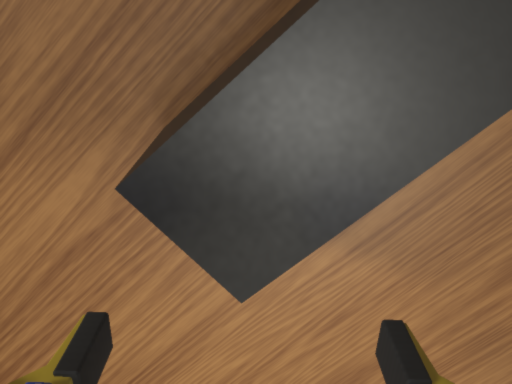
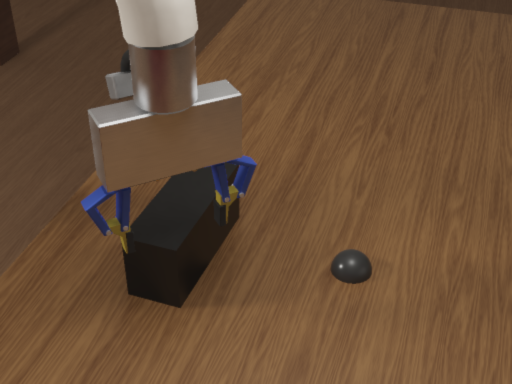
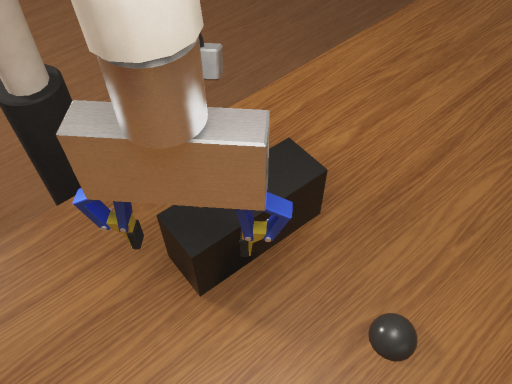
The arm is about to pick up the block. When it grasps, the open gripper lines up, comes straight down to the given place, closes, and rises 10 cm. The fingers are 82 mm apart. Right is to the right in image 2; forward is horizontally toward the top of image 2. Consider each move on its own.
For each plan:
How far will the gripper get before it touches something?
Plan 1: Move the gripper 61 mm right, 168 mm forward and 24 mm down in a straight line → About 124 mm
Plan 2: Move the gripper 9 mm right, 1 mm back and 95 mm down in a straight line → About 87 mm
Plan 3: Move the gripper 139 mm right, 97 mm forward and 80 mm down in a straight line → About 40 mm
